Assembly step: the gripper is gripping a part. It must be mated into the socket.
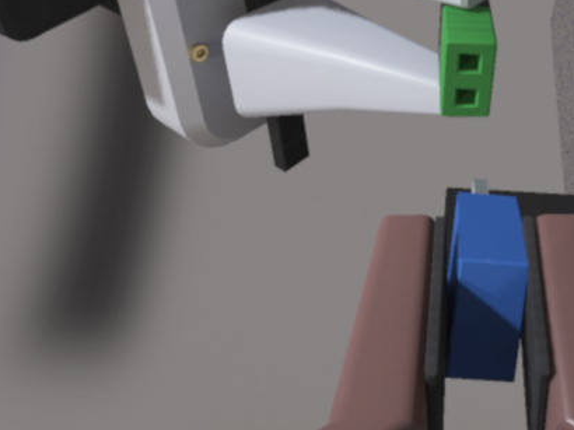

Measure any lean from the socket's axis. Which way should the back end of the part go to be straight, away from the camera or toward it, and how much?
Away from the camera, 20 degrees.
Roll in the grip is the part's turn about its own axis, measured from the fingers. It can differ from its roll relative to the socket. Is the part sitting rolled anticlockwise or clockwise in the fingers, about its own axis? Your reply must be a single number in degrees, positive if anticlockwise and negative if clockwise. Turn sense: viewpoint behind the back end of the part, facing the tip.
-6
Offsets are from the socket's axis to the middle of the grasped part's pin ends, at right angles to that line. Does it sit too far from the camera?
Yes.
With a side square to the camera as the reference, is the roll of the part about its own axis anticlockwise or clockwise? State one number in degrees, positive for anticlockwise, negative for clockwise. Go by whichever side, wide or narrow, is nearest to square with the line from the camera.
-12
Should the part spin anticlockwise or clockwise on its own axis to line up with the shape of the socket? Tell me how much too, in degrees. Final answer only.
3 deg anticlockwise
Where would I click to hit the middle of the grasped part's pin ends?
(476, 206)
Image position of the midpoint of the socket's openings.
(468, 81)
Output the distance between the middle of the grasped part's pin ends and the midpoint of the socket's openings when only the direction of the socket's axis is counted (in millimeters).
17.2
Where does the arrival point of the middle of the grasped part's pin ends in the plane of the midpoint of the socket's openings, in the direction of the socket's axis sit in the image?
(470, 140)
